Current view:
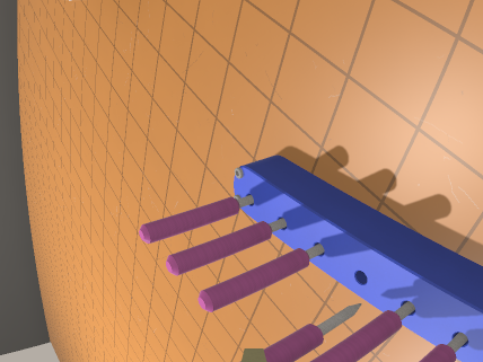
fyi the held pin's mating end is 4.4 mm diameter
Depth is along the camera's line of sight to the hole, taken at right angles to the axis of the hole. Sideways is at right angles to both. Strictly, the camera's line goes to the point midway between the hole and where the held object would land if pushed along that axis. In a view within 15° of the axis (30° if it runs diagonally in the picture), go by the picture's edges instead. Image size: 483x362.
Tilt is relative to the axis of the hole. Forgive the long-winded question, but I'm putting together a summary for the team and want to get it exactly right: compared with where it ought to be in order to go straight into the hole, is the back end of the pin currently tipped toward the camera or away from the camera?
Toward
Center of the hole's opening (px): (360, 277)
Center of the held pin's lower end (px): (361, 303)
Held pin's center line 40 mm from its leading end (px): (288, 350)
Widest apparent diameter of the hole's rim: 15 px
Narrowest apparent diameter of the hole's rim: 10 px
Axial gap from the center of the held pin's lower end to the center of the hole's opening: 7 mm
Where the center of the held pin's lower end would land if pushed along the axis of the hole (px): (373, 295)
